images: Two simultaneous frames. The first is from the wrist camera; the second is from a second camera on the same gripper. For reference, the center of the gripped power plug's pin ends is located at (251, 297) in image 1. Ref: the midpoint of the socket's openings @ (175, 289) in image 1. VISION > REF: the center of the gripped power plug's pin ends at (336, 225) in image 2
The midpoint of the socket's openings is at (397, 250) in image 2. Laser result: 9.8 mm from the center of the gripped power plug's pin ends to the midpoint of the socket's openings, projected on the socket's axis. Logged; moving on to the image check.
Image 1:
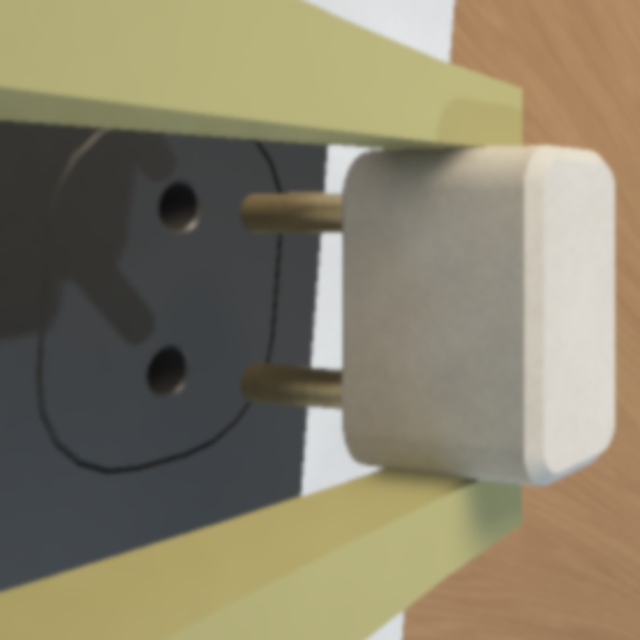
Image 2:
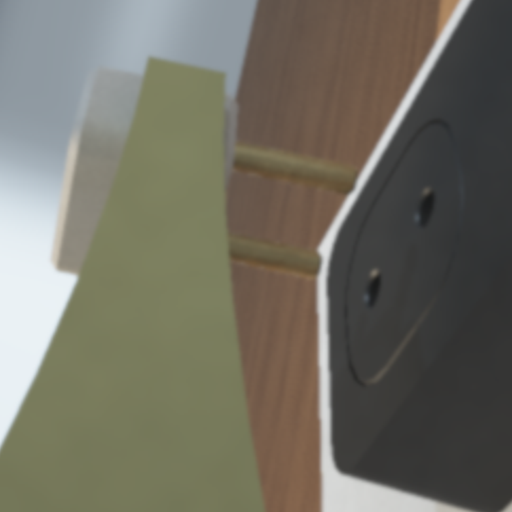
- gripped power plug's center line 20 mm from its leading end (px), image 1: (398, 303)
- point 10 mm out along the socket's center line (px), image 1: (242, 301)
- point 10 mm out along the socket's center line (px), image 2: (335, 231)
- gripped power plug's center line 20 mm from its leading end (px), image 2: (208, 197)
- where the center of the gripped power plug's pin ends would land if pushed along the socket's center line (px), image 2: (396, 243)
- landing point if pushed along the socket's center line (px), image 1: (186, 286)
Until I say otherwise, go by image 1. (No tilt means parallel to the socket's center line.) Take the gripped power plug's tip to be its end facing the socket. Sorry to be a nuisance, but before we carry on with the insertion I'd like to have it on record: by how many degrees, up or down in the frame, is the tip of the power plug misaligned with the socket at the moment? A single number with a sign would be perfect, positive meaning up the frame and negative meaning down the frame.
-6°
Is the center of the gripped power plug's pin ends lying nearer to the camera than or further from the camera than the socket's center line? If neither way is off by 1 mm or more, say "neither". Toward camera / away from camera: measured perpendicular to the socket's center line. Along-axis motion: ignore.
further
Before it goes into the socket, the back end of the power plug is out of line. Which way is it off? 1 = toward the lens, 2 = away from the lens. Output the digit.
1
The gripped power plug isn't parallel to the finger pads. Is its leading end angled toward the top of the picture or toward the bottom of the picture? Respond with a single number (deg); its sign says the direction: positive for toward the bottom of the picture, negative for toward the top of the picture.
0
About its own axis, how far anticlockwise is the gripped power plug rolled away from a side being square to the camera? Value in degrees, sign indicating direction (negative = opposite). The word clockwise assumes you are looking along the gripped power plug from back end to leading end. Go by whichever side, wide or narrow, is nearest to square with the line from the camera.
6
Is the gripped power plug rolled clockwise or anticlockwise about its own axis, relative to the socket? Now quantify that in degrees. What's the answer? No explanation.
clockwise, 1 deg
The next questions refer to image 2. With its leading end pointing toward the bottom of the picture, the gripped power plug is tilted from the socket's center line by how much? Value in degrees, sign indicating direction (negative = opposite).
-5
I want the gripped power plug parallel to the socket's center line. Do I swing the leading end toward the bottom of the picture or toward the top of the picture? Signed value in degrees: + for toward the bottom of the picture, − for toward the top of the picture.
5
